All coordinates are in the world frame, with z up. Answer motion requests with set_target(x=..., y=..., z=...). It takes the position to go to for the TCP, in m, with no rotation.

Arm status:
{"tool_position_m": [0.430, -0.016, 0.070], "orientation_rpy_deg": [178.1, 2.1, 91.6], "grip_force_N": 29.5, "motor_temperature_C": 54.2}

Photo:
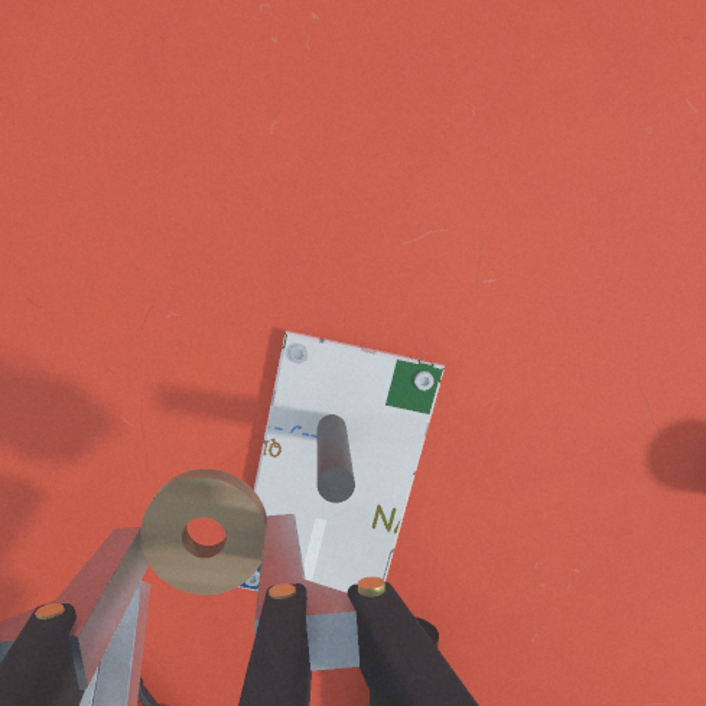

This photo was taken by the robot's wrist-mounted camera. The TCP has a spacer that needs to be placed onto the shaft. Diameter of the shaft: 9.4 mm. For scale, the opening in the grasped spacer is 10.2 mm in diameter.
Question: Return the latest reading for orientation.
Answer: [178.1, 2.1, 91.6]
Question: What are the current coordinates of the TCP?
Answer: [0.430, -0.016, 0.070]
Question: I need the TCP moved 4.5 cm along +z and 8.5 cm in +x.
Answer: set_target(x=0.515, y=-0.016, z=0.115)
